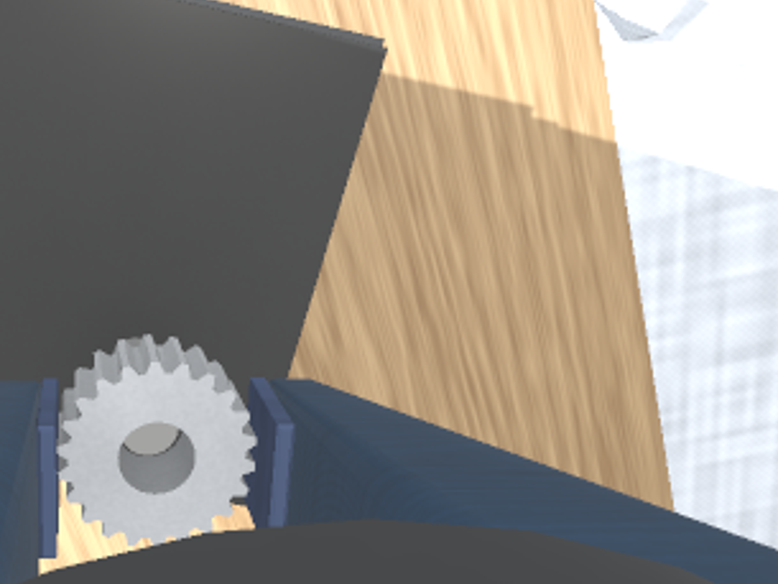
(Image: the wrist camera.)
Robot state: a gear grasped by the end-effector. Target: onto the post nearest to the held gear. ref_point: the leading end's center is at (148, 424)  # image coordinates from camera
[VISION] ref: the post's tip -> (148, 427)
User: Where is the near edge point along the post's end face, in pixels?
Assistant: (142, 400)
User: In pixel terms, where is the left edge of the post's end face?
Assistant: (119, 433)
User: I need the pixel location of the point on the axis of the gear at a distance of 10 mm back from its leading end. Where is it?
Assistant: (154, 449)
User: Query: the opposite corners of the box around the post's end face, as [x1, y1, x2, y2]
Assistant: [119, 399, 178, 455]
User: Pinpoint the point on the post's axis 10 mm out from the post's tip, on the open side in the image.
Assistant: (153, 453)
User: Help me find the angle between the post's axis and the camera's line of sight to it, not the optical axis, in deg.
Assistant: 21°
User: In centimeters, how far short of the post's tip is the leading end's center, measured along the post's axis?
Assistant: 0.0 cm
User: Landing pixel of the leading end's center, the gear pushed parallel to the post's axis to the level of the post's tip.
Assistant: (148, 423)
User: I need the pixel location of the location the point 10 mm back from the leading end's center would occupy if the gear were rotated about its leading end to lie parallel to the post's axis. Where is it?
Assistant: (154, 449)
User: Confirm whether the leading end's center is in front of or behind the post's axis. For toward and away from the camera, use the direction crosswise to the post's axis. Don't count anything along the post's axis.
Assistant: in front
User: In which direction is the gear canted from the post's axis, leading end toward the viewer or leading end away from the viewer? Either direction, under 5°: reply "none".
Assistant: none
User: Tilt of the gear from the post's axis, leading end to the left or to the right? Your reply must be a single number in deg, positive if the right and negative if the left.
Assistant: 0
